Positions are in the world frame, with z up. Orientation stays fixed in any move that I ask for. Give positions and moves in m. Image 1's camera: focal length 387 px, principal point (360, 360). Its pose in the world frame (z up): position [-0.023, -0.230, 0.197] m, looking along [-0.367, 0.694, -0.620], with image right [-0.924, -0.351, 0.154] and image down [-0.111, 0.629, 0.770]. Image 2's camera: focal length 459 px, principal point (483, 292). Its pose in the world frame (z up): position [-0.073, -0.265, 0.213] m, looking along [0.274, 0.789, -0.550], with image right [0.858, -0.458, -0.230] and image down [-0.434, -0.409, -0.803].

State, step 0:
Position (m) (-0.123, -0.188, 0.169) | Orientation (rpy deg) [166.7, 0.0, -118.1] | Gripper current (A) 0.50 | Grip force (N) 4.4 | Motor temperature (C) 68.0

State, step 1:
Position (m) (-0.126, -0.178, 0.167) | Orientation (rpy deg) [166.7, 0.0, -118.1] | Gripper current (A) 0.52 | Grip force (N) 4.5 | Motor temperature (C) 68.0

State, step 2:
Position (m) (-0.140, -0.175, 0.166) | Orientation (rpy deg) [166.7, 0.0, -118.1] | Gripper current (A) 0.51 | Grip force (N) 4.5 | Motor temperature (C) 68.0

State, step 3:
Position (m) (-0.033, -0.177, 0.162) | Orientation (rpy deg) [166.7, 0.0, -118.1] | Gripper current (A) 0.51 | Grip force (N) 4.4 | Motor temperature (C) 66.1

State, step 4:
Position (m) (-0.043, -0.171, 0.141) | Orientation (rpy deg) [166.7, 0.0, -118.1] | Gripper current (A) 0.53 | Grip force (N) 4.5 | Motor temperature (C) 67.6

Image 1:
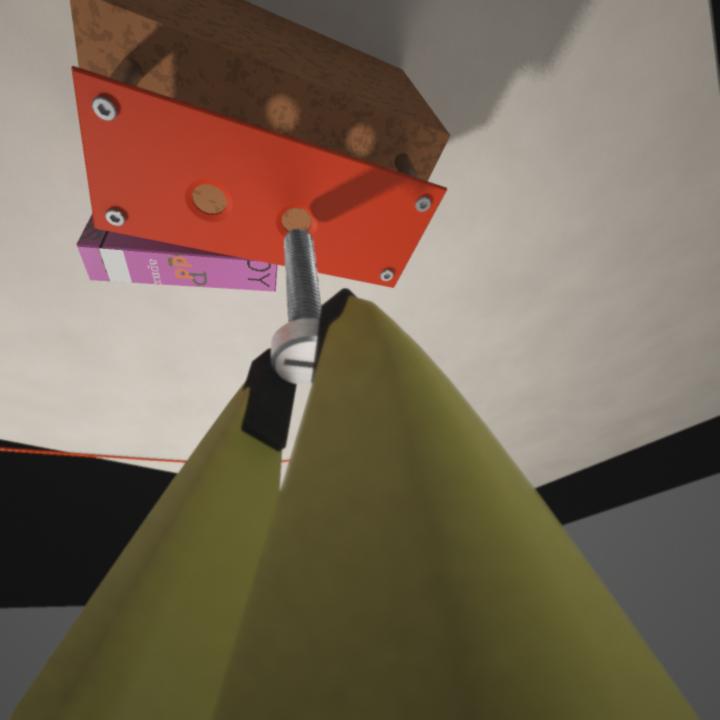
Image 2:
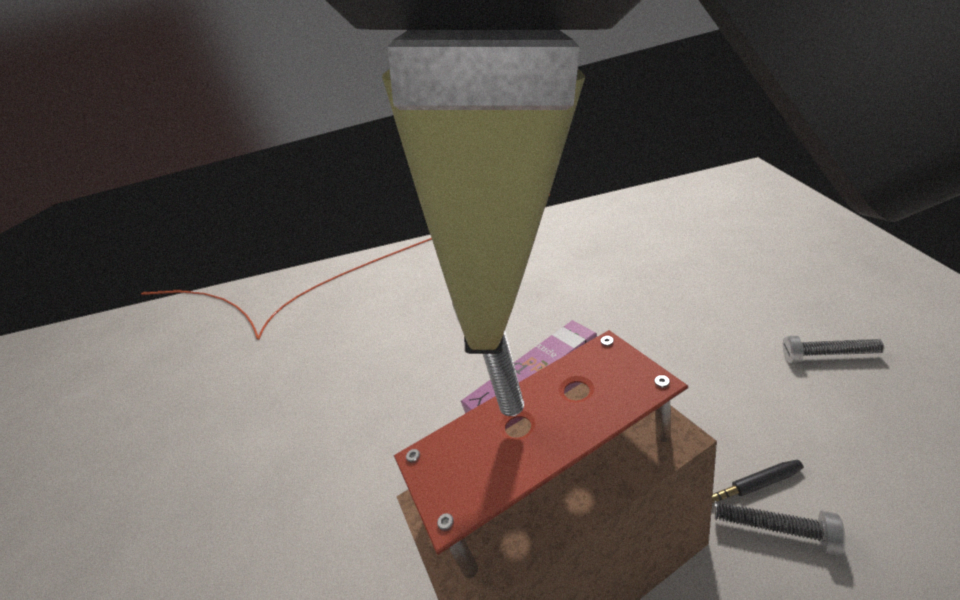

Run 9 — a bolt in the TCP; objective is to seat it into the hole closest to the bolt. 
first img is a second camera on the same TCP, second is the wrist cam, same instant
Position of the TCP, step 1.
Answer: (-0.126, -0.178, 0.167)
